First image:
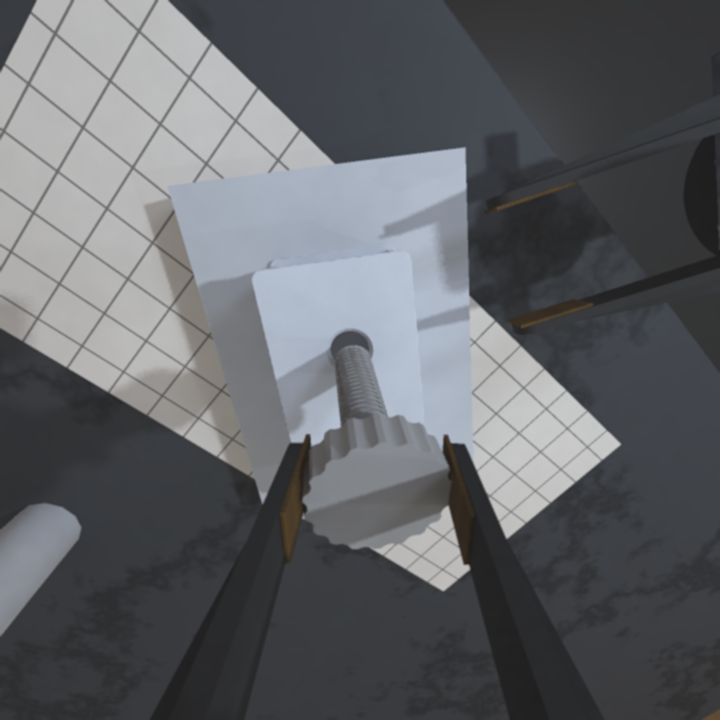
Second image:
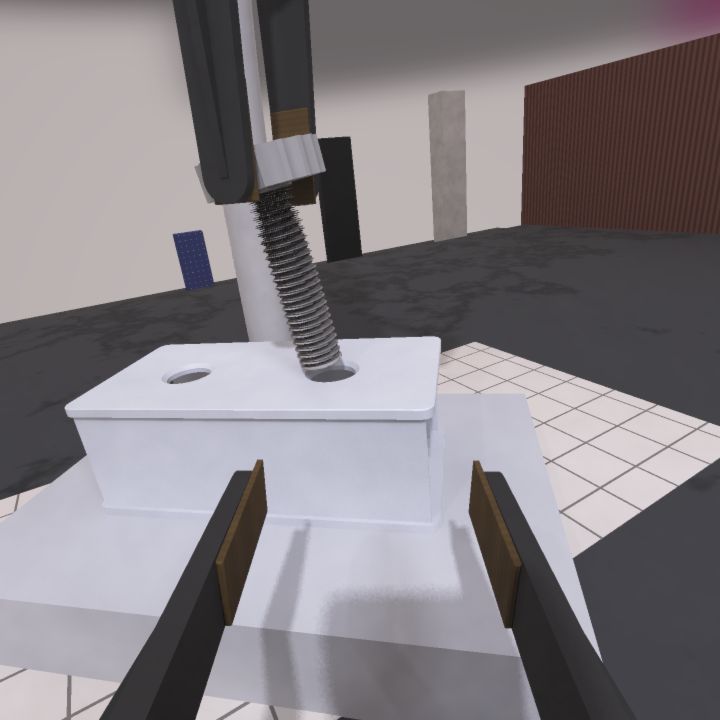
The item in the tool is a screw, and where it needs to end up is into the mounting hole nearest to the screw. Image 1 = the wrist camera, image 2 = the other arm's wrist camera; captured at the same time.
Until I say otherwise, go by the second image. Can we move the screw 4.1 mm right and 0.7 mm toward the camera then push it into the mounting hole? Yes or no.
No. Tilt the screw's back end 9 degrees right, pivoting on its leading end. Then make that move, and slide it straight in.
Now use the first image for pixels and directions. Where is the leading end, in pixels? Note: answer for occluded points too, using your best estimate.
(352, 360)
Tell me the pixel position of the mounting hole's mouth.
(349, 350)
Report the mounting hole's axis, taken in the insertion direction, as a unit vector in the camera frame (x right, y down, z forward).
[-0.09, -0.35, 0.93]
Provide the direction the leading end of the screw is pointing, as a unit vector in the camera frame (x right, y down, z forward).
[-0.14, -0.48, 0.87]
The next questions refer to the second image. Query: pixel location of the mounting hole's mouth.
(332, 370)
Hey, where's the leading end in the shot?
(321, 361)
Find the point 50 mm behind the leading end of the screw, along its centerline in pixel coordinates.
(288, 254)
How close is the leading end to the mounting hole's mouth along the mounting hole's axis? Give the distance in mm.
4.9 mm
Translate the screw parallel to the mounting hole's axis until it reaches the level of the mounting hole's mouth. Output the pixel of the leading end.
(323, 371)
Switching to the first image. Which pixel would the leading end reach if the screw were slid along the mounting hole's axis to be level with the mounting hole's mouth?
(352, 357)
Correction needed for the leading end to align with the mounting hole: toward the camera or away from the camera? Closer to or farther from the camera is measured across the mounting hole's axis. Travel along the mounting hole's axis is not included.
Toward
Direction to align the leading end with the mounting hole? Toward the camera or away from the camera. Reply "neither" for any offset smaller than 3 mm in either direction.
Toward
